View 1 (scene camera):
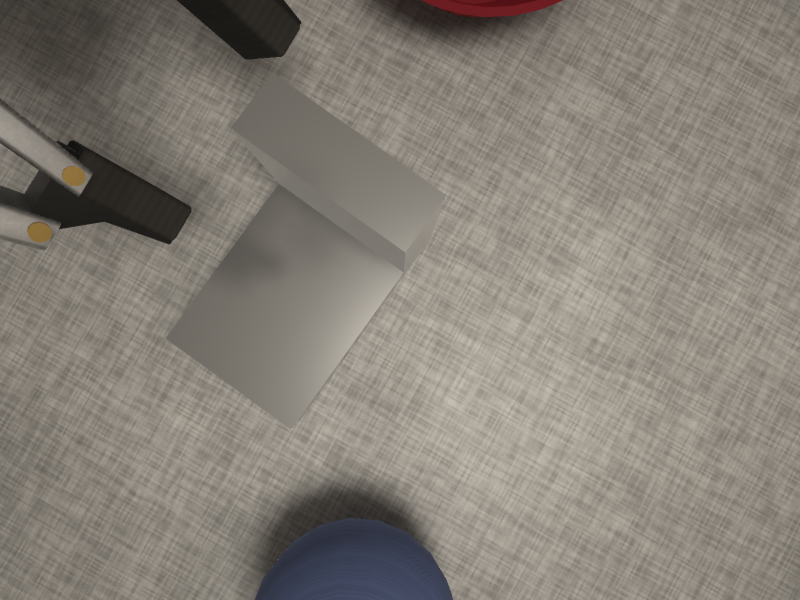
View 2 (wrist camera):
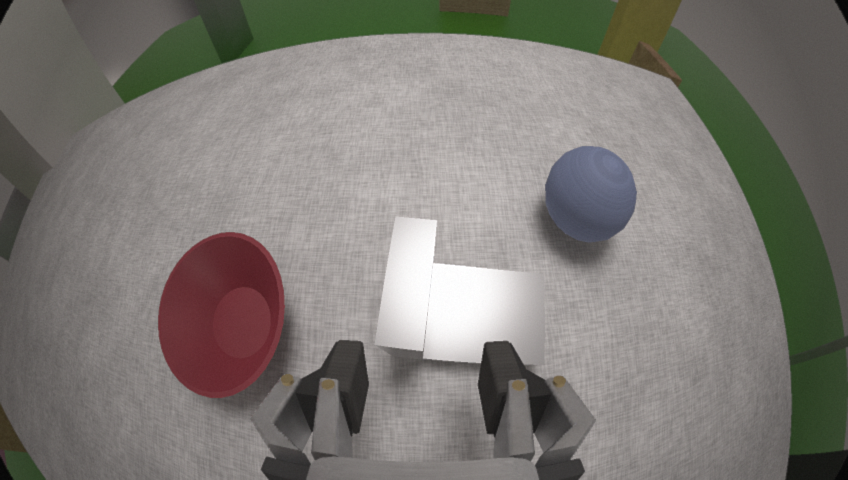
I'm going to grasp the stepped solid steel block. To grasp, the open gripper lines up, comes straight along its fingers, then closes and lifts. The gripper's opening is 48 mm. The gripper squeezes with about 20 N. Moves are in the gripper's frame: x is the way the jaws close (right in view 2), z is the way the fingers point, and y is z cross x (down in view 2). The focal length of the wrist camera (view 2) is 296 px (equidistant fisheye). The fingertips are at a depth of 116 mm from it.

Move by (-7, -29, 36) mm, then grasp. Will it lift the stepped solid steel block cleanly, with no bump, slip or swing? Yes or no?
Yes
